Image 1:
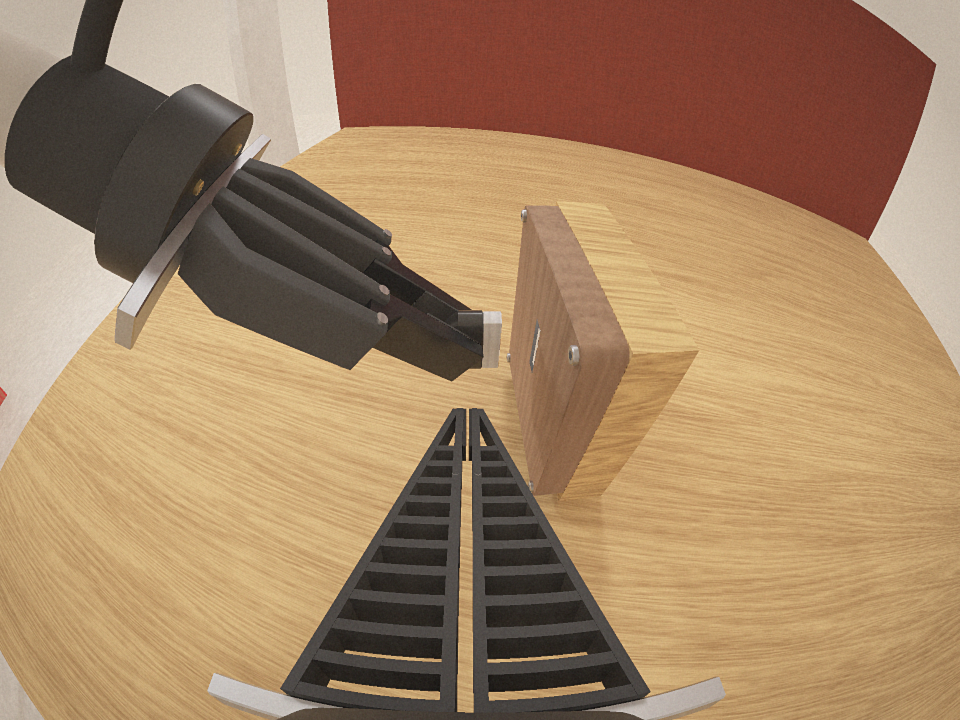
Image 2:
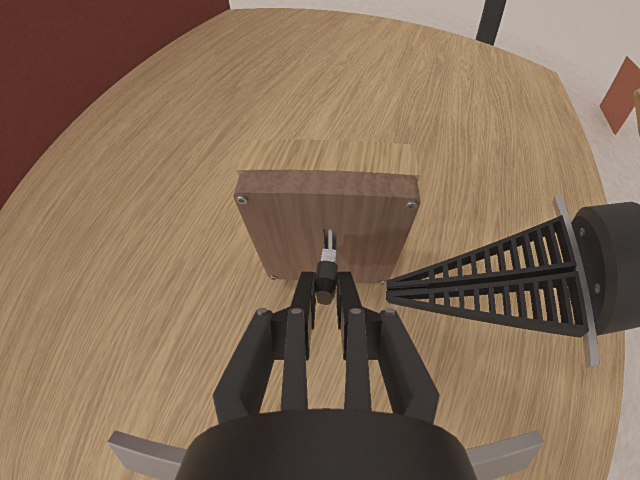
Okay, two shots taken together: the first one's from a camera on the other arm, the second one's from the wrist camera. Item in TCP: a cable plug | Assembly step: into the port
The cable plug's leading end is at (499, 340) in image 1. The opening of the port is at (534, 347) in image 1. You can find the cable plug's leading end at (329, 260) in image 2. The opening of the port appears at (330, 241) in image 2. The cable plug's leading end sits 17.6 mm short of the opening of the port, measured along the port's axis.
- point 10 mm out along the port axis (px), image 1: (514, 348)
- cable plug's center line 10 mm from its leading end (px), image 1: (478, 340)
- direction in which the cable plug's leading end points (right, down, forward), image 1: [1.00, 0.00, 0.03]
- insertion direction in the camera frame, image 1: [1.00, -0.05, 0.07]
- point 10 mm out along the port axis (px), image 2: (329, 254)
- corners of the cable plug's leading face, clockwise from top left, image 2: (322, 248), (336, 249), (334, 271), (323, 270)
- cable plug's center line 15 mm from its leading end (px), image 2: (326, 282)
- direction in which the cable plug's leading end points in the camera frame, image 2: [0.13, -0.86, 0.49]
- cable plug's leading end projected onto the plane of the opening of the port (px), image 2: (330, 237)
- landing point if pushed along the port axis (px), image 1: (536, 339)
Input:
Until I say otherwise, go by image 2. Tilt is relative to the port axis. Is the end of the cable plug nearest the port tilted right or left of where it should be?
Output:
right
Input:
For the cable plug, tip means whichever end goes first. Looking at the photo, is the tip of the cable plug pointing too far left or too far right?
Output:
It's pointing too far right.
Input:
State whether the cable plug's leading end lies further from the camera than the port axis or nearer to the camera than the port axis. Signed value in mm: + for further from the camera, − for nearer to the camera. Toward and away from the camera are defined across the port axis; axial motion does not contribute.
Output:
-5.8
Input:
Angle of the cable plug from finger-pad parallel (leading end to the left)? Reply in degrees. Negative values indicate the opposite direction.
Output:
-7
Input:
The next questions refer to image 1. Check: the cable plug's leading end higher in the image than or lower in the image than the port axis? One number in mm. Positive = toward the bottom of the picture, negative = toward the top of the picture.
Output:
-3.8
